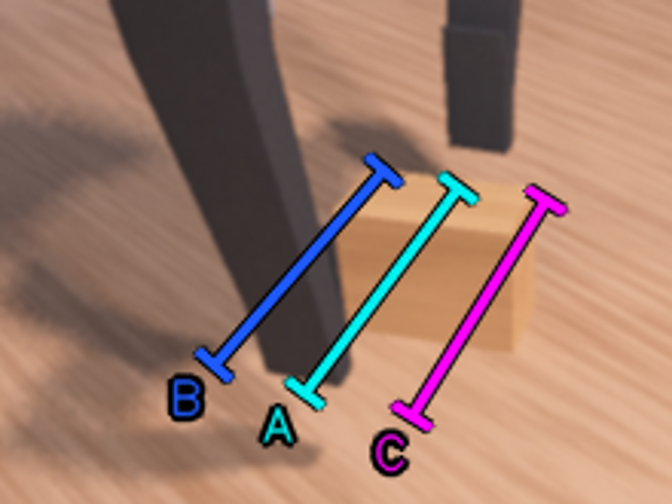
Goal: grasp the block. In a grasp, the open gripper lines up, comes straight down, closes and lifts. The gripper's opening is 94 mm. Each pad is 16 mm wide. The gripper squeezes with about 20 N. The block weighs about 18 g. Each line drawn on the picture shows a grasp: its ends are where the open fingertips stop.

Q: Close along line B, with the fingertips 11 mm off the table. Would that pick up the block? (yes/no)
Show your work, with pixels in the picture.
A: Open fingertips: (214, 365) and (383, 170)
Way in: clear.
Between the pads: nothing. They close 6 mm to the side of it.
Answer: no
